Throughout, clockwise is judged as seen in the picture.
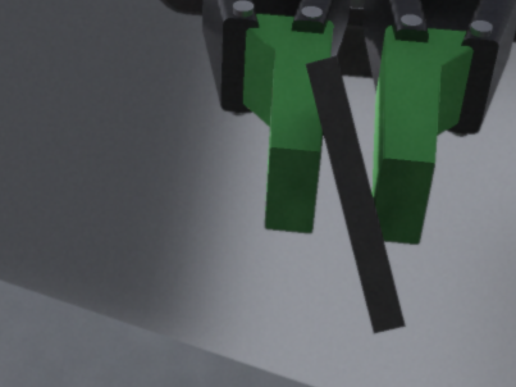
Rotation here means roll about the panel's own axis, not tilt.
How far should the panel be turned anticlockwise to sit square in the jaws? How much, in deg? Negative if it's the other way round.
-20
